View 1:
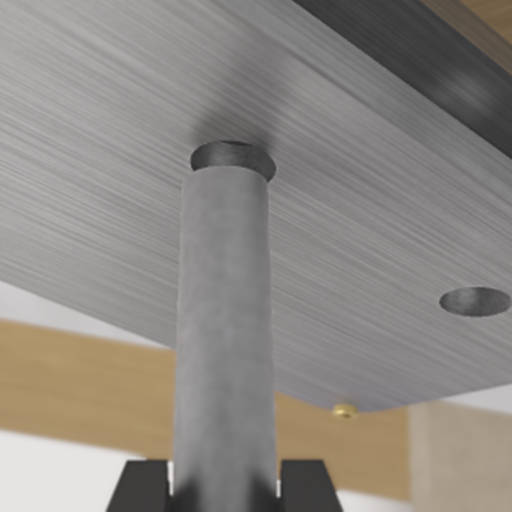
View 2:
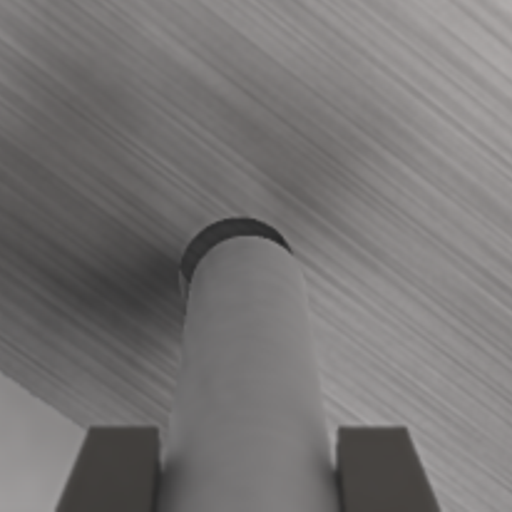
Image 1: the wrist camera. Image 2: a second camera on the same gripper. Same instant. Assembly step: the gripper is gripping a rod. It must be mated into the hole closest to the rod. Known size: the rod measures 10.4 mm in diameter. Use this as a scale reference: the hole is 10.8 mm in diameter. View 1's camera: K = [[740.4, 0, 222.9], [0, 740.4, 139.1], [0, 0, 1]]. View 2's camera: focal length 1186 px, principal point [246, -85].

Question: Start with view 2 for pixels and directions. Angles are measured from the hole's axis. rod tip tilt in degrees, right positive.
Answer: 5
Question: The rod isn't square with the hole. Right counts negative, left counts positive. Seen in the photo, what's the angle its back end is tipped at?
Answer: 5°
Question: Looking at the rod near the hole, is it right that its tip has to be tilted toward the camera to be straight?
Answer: Yes
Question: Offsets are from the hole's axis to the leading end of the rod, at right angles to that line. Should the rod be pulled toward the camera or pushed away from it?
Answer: pulled
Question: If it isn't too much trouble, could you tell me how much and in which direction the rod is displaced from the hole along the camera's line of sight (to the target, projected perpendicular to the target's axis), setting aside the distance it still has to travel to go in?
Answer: 1 mm away from the camera
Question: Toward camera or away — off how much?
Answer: 1 mm away from the camera.
